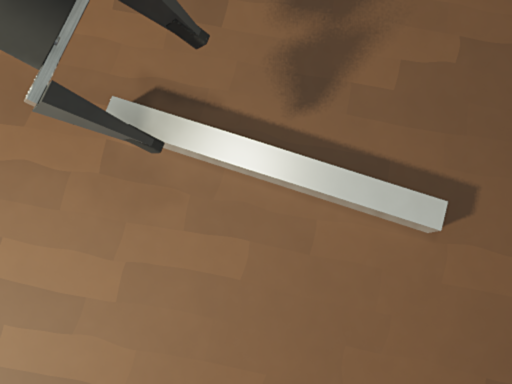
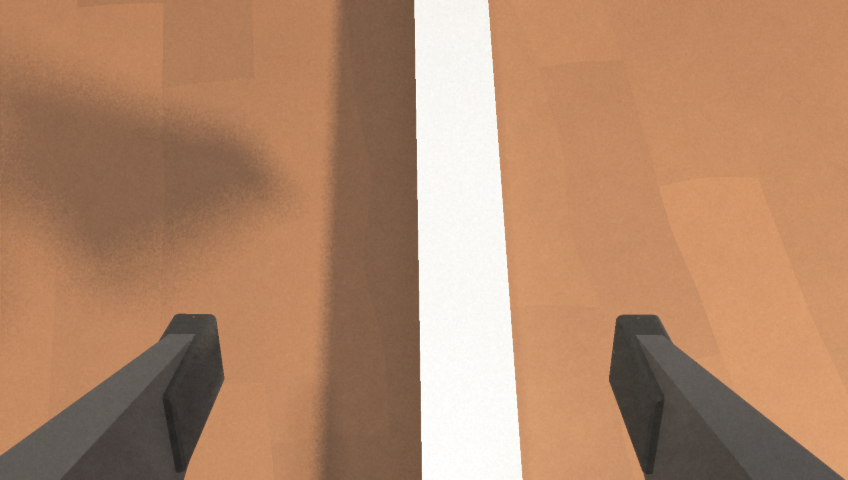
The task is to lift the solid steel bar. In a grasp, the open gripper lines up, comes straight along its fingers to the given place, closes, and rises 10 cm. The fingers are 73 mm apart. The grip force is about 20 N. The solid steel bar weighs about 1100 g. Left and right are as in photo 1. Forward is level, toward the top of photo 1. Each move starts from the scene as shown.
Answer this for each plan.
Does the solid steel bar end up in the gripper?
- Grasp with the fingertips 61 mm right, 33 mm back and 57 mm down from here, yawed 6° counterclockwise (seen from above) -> Yes
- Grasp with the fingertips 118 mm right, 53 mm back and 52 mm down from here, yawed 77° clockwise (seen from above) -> No
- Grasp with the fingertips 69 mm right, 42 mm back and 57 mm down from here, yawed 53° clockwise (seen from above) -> No
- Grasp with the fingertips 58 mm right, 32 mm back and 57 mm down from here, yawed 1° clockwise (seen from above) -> Yes
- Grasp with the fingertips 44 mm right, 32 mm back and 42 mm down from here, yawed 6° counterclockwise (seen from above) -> No
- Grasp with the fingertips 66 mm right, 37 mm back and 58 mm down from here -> Yes
